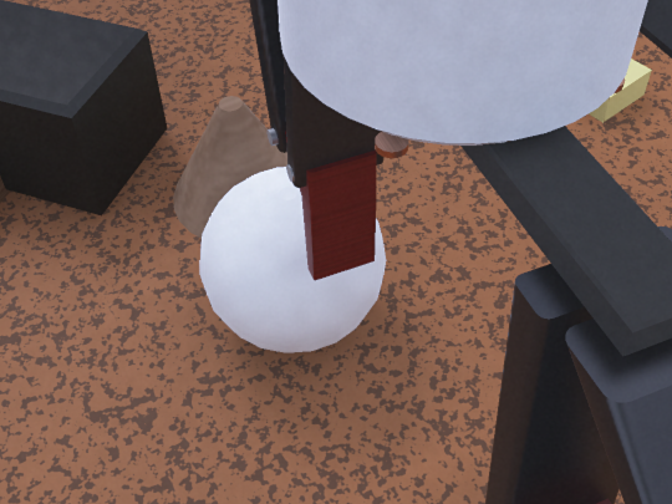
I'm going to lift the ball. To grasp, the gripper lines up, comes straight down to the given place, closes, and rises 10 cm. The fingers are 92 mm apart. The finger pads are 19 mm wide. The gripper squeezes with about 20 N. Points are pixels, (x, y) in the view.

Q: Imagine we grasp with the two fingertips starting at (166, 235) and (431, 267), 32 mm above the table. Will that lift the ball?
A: Yes.
